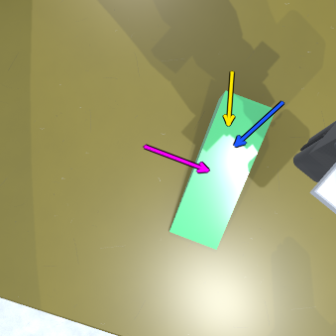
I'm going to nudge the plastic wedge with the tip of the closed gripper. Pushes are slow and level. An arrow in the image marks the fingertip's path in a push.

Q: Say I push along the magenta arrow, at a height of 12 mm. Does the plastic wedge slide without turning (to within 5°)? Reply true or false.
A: false
